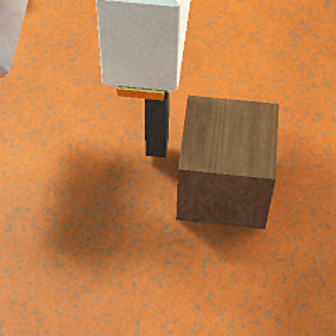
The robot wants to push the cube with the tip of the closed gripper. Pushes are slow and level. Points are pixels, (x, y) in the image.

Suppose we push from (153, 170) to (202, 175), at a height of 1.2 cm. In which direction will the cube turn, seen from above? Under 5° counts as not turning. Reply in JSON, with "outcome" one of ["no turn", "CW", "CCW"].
{"outcome": "no turn"}

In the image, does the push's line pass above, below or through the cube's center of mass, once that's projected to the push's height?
Through it

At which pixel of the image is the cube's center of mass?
(226, 162)
